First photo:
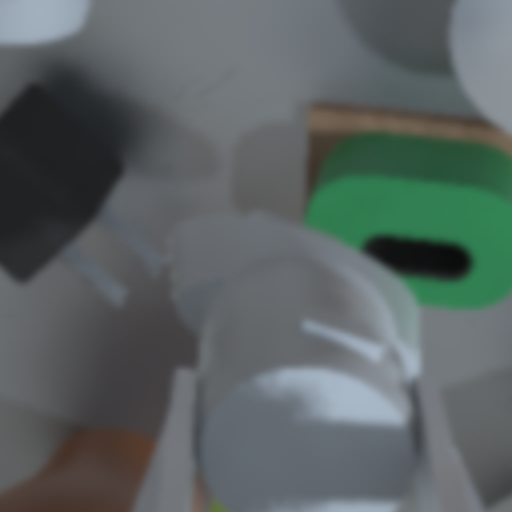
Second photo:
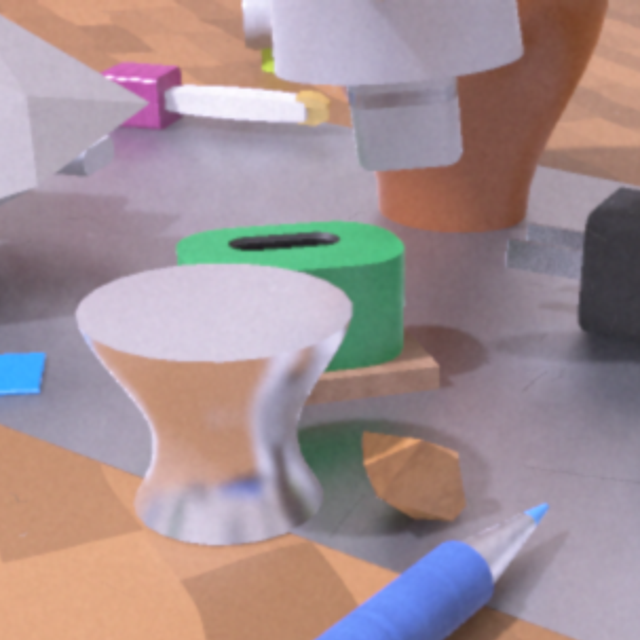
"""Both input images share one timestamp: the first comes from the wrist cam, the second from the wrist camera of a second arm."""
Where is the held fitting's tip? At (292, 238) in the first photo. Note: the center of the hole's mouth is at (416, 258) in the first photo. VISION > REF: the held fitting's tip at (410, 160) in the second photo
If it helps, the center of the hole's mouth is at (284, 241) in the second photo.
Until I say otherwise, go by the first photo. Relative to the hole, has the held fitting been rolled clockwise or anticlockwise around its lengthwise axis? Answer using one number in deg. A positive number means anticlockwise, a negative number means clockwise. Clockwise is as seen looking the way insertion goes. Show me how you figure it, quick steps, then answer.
Across its tip, its midline runs from (244, 222) to (340, 255)
Matched to the hole, that would run from (241, 237) to (343, 240)
So it's rolled about 18° clockwise
Answer: -18

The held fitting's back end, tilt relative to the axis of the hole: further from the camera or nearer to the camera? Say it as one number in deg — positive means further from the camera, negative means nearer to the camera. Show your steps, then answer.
If it were straight, the held fitting would be seen about 31° from end-on
It's seen about 18° from end-on
Its back end leans 31 - 18 = 13° nearer to the camera, so its tip points further from the camera
Answer: -13

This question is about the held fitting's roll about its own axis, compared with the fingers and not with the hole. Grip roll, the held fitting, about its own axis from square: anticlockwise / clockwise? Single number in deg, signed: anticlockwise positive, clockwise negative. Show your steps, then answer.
Across its tip, its midline runs from (244, 222) to (340, 255)
Square in the fingers, that would run from (241, 237) to (343, 240)
So it's rolled about 18° clockwise
Answer: -18

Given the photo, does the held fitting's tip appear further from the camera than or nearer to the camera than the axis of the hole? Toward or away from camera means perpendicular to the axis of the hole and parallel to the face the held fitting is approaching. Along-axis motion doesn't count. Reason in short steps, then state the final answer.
The first photo: tip at (292, 238), hole at (416, 258)
The second photo: tip at (410, 160), hole at (284, 241)
Let g be the gap along the axis, d the offset away from the first photo's camera, and s the offset to the right in the first photo
s ≈ -22.8 mm
In the first photo it looks 0.6 mm out along the axis: 0.5 g + 0.86 d + 0.08 s = 0.6
In the second photo it looks 14.5 mm out along the axis: 0.95 g + 0.31 d - 0.02 s = 14.5
Solving: g = 17.1 mm, d = -7.1 mm
Answer: nearer

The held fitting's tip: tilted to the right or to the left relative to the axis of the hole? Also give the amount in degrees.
9° left

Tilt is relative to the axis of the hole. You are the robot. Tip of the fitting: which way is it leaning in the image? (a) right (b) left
b
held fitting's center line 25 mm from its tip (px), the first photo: (295, 288)
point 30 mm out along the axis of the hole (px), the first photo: (400, 343)
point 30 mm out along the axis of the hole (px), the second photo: (278, 77)
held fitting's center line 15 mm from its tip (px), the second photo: (401, 81)
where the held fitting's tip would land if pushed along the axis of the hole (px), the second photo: (409, 250)
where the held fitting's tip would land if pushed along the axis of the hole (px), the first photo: (308, 195)

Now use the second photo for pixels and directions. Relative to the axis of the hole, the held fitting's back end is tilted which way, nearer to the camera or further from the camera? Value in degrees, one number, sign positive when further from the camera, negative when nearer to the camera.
-14

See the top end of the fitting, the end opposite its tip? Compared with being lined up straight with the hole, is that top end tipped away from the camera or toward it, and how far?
Toward the camera, 14 degrees.
